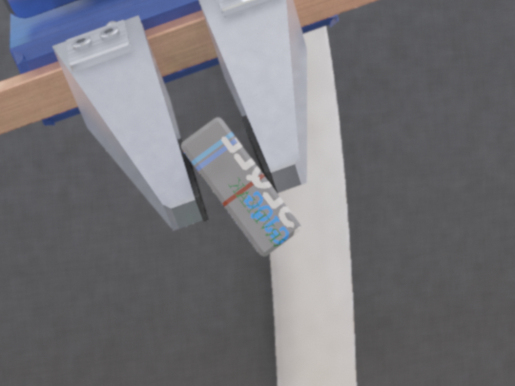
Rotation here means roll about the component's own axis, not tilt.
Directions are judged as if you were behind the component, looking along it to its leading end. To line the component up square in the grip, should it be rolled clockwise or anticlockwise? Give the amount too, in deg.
Anticlockwise, 17°
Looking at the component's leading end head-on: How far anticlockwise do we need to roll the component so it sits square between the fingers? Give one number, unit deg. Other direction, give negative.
-17
